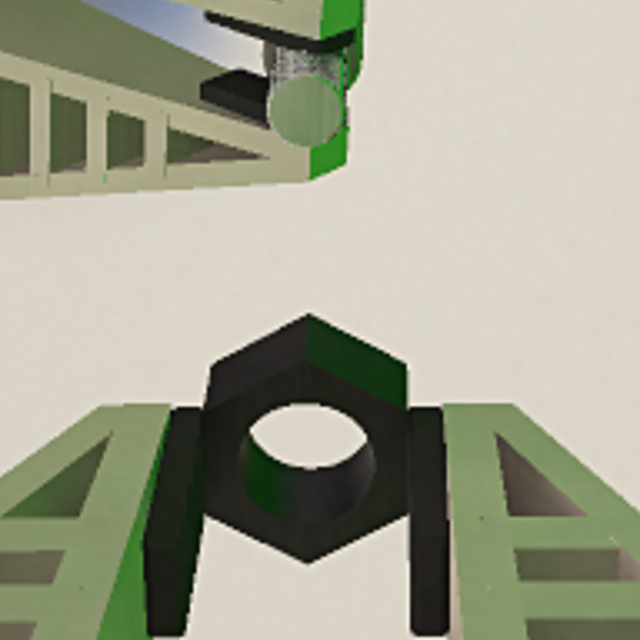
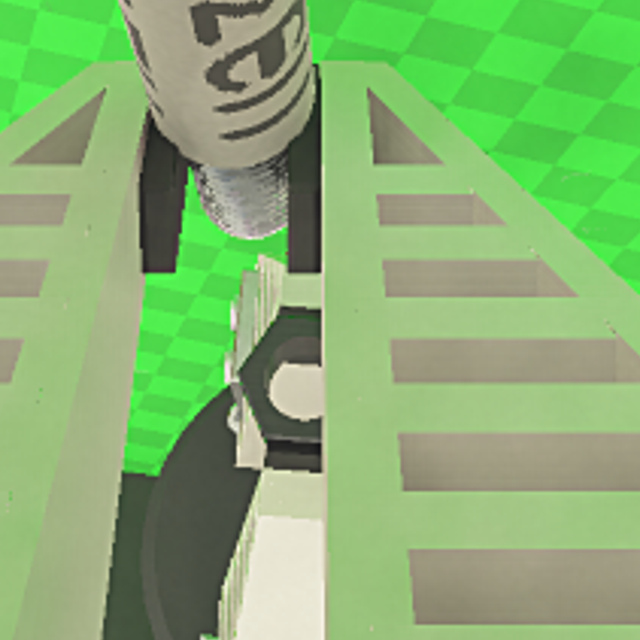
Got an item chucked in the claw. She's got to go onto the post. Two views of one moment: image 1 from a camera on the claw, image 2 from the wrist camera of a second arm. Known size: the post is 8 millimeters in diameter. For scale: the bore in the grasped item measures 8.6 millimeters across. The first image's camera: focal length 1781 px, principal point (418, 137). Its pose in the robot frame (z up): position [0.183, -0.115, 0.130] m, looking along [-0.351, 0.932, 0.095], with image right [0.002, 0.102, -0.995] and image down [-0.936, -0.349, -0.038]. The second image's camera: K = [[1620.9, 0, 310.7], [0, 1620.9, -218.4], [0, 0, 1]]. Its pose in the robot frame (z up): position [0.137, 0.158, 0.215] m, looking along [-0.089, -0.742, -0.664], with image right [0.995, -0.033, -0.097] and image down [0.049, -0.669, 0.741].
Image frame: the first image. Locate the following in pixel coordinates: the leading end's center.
(310, 411)

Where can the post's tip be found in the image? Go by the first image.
(305, 111)

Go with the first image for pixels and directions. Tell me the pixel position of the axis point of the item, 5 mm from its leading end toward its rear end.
(307, 450)

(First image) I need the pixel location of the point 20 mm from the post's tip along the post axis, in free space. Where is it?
(296, 188)

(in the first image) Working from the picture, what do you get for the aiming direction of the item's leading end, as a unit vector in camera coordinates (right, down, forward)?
[-0.02, -0.35, 0.94]

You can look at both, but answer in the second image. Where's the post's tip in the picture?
(252, 189)

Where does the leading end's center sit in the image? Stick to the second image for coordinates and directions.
(305, 377)

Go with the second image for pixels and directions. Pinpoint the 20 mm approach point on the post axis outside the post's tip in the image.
(270, 277)

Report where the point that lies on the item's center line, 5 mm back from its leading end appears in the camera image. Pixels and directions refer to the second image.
(307, 389)

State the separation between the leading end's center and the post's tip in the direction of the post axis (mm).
61.0 mm

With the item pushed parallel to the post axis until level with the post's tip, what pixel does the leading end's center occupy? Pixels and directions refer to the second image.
(266, 153)

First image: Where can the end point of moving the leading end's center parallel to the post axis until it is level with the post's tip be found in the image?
(334, 104)

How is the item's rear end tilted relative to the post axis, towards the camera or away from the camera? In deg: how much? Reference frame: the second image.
0°

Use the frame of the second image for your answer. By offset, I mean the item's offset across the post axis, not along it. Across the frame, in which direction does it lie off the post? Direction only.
right

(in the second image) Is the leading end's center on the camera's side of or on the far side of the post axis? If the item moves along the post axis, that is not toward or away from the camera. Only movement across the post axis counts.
Far side

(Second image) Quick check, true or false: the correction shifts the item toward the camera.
True

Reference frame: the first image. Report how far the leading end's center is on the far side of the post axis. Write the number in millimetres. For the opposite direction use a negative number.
-1.1

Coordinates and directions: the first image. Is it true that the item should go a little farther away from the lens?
Yes
